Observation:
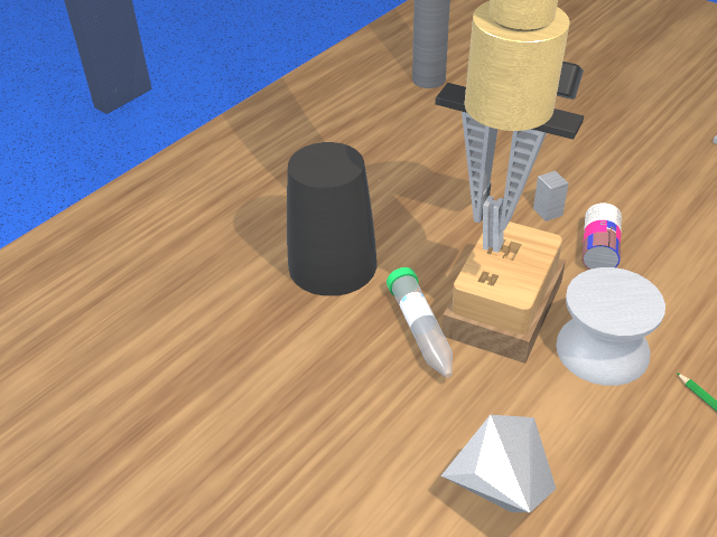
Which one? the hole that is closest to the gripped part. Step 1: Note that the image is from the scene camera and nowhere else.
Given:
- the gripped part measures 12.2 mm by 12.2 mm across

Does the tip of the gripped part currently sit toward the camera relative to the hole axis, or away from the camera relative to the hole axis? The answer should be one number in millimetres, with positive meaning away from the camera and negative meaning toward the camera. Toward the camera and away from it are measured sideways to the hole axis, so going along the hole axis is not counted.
-5
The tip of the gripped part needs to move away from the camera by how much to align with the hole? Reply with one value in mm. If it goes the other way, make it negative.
5
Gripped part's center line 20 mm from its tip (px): [493, 226]
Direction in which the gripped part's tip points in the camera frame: [0.11, 0.72, 0.68]
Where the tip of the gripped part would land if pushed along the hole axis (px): [489, 283]
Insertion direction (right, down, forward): [0.03, 0.72, 0.69]
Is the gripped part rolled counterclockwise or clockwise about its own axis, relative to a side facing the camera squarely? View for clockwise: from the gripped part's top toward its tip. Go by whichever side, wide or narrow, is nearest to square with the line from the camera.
Clockwise
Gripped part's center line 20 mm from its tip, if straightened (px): [495, 226]
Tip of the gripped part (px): [493, 245]
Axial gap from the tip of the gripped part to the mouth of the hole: 40 mm
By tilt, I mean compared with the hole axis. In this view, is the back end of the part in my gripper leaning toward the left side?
Yes
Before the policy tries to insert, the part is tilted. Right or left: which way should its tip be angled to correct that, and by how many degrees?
Left, 4 degrees
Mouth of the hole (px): [488, 278]
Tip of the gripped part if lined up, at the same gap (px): [492, 241]
